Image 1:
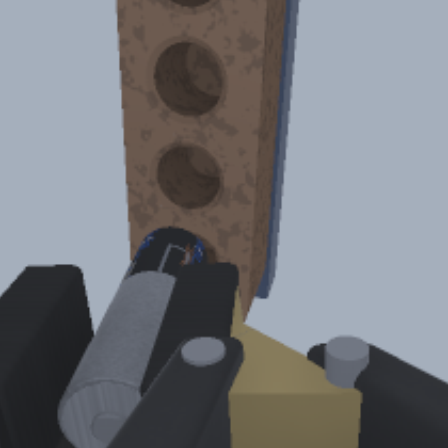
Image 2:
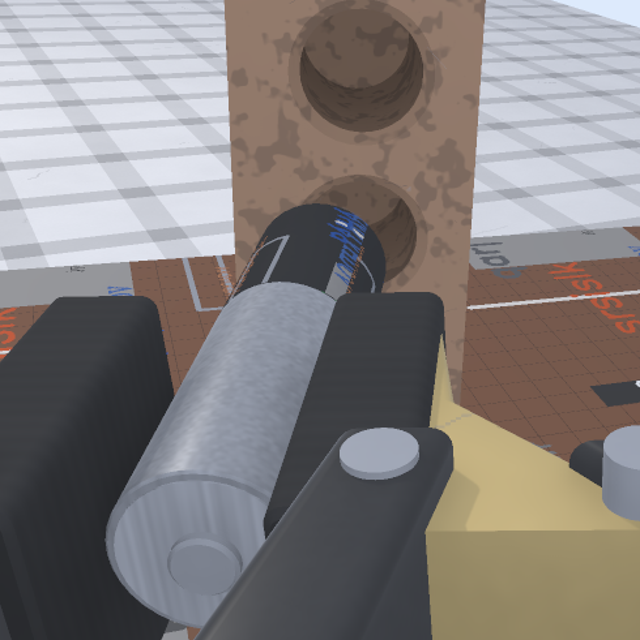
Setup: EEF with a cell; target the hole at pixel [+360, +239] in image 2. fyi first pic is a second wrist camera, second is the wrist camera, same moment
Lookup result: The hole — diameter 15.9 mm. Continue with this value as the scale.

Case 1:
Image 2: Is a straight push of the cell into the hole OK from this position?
No. Swing the cell's back end 9 degrees right, pivoting on its tip. Shift the cell 5 mm right and 8 mm away from the camera. Then guide it straight in.

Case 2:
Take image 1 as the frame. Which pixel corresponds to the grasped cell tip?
(173, 258)

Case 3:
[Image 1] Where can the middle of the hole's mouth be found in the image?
(186, 180)

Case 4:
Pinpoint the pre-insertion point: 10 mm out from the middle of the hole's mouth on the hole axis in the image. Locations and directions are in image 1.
(173, 194)

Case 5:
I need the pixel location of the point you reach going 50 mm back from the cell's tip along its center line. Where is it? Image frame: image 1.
(112, 424)

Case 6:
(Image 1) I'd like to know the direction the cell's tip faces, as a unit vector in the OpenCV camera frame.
[0.02, -0.47, 0.88]

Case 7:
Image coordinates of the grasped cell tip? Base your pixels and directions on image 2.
(322, 262)

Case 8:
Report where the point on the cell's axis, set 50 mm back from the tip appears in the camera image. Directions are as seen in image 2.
(207, 557)

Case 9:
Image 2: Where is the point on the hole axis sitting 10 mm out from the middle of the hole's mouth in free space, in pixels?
(362, 268)

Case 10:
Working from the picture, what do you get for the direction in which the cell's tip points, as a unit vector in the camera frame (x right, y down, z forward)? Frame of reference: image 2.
[0.02, -0.47, 0.88]

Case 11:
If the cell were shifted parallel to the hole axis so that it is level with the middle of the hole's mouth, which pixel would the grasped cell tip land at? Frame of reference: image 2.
(322, 187)

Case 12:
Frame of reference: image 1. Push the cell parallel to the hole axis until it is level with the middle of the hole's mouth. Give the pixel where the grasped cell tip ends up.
(206, 211)

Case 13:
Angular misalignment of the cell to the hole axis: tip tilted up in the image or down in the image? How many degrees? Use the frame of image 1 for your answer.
Down, 1 degree
